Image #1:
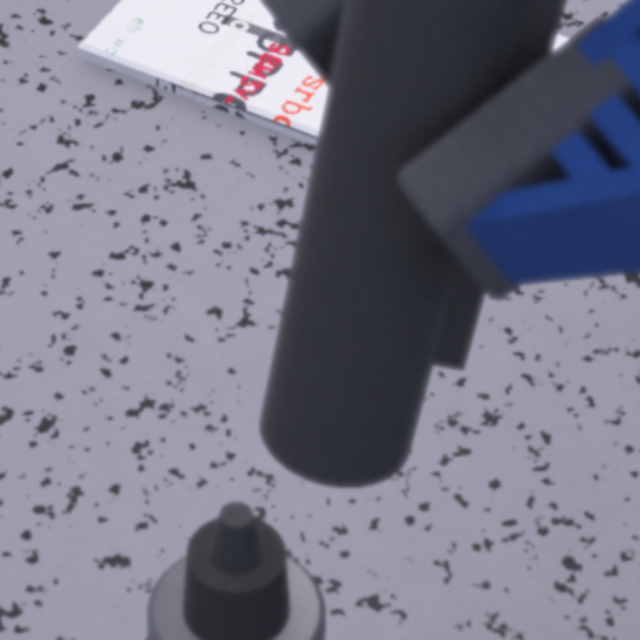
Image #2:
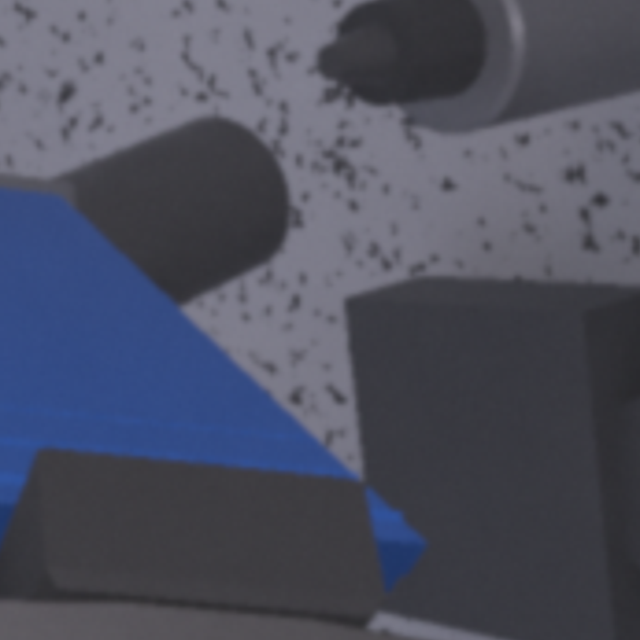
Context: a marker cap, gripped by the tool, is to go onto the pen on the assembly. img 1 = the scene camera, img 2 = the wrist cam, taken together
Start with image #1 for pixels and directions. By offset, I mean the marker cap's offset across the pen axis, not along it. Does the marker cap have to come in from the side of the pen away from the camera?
No

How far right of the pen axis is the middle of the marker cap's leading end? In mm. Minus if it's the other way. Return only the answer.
8.0

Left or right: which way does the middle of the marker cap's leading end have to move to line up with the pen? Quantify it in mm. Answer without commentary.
8.0 mm left

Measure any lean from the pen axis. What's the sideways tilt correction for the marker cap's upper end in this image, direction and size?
Left, 8°

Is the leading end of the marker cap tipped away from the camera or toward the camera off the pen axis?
Toward

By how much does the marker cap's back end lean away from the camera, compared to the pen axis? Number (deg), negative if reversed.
5
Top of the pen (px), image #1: (236, 514)
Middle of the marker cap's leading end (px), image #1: (334, 435)
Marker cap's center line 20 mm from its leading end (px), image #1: (379, 247)
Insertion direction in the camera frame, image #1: [-0.01, 0.67, 0.74]
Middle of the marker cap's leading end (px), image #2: (226, 193)
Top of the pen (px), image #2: (329, 63)
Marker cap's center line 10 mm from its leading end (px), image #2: (141, 231)
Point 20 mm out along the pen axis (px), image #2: (139, 100)
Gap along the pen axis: 12.6 mm
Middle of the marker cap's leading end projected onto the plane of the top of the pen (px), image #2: (342, 165)
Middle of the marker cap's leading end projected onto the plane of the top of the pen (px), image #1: (330, 534)
